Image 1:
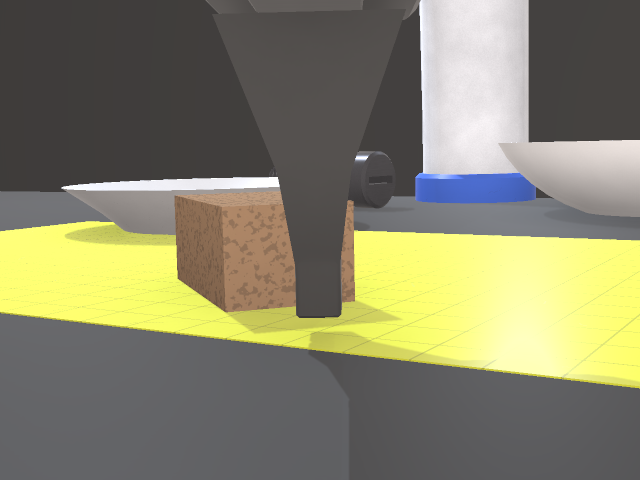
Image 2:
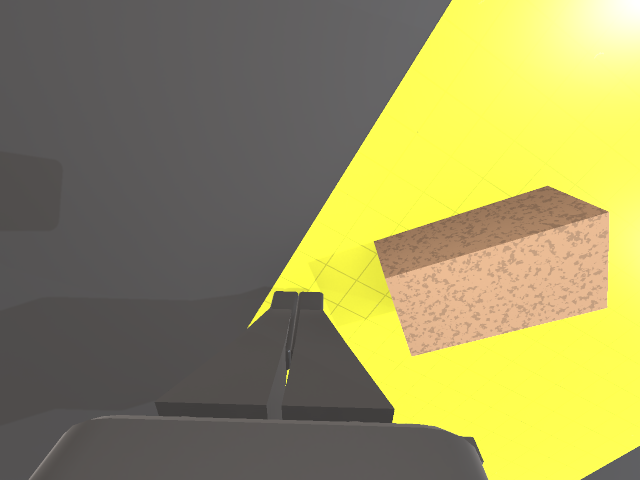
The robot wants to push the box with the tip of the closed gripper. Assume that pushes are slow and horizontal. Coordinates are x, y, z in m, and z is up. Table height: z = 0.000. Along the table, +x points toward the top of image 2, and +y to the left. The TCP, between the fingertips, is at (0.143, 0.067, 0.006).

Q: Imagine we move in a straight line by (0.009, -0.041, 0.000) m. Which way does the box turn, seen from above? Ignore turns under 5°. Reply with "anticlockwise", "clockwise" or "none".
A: none
